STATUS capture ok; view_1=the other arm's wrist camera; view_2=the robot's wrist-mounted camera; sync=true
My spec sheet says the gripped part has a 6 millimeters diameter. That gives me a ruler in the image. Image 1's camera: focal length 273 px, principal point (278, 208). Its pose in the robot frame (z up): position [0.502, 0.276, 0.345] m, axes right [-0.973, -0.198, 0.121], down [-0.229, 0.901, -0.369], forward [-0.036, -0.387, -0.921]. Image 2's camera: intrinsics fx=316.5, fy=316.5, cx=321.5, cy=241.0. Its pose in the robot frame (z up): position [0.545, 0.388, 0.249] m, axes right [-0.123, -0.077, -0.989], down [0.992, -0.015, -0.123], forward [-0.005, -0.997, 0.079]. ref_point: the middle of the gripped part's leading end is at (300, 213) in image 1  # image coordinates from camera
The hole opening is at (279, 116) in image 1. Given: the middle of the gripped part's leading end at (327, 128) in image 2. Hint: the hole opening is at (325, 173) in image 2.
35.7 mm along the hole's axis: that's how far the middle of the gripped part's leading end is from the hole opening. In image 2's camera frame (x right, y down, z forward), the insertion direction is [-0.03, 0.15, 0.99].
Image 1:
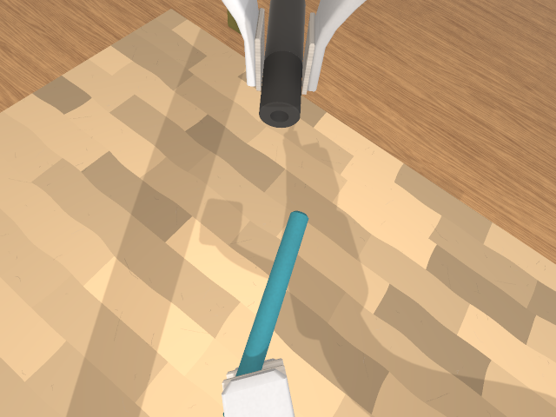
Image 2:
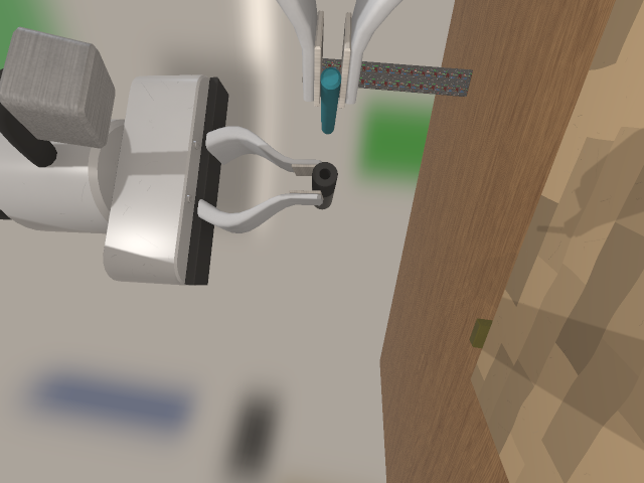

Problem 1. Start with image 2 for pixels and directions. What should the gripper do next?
Swing the gripped part's tail end 14.9 degrees away from the camera, pivoting on its tip. Move the gripped part 1.1 mm right and 8.9 mm towards the camera. Then slide it straight in.
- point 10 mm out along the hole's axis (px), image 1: (277, 141)
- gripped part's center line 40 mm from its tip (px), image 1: (257, 346)
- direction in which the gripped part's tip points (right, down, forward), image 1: [0.32, -0.90, 0.31]
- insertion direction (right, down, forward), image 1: [0.07, -0.95, 0.29]
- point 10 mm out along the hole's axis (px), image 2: (325, 167)
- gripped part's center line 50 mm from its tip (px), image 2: (330, 88)
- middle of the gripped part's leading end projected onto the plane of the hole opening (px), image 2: (324, 159)
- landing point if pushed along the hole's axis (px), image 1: (304, 117)
